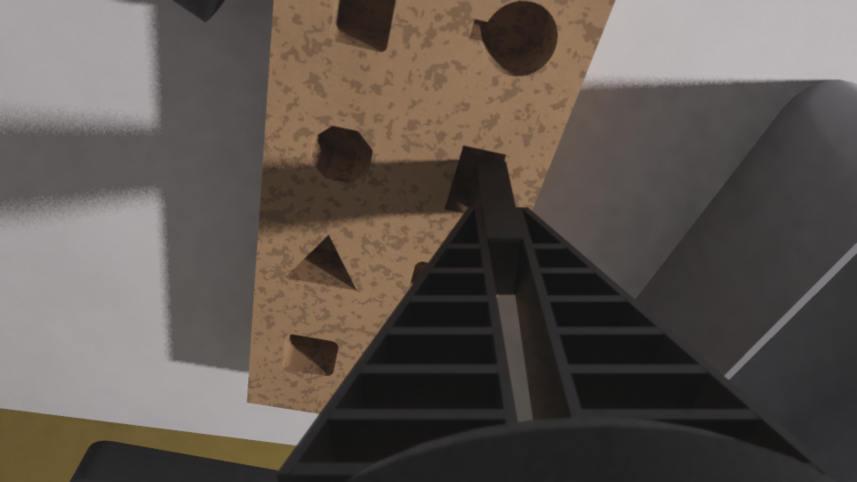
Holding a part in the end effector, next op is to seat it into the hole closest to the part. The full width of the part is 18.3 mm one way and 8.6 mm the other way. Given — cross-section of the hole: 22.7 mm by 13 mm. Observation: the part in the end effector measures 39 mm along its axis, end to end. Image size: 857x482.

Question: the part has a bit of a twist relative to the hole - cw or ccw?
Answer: ccw
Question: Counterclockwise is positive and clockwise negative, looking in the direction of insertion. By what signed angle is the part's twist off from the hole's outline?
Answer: +13°
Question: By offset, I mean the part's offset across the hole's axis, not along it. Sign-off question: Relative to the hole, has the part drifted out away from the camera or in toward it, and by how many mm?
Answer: Out away from the camera, 1.7 mm
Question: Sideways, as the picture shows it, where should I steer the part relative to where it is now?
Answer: Further left
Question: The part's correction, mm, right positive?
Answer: -4.2 mm
